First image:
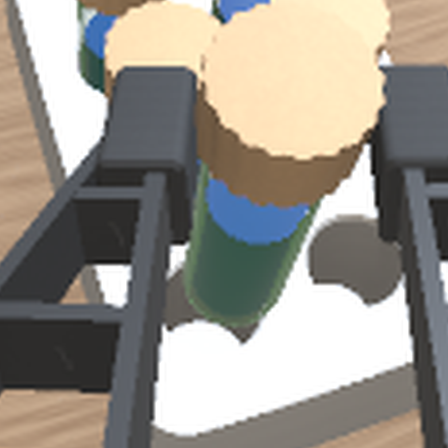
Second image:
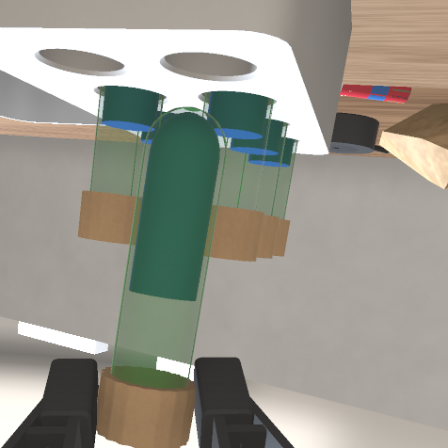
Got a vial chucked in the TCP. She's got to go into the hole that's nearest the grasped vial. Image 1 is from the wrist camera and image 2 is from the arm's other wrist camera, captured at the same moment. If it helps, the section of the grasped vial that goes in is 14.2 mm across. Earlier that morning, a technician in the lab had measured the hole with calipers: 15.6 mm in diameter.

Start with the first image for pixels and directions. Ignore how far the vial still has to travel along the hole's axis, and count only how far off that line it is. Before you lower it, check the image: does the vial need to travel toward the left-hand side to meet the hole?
Yes

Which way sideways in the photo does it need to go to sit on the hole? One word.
left

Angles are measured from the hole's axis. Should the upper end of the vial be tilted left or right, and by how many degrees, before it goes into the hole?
Left, 2 degrees

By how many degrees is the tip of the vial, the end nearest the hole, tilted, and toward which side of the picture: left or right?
2° to the left

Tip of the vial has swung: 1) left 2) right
1

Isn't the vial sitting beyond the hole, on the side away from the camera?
No

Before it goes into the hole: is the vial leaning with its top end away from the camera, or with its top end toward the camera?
toward
